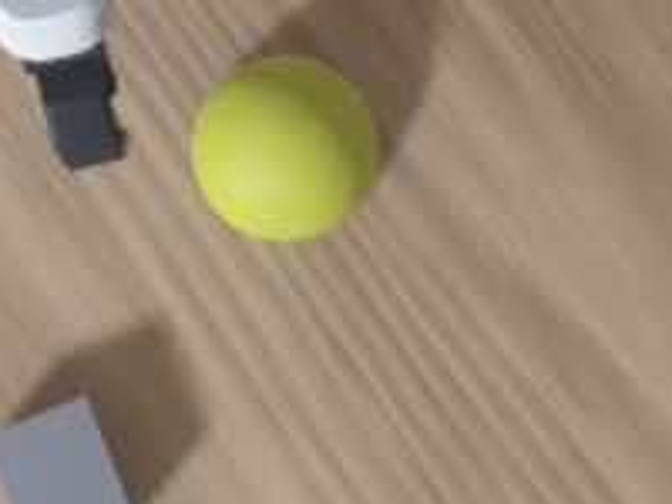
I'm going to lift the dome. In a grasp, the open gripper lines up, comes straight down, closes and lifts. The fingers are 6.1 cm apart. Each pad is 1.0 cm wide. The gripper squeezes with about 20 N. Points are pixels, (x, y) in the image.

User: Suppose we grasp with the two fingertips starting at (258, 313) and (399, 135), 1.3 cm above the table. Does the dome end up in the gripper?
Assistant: No.
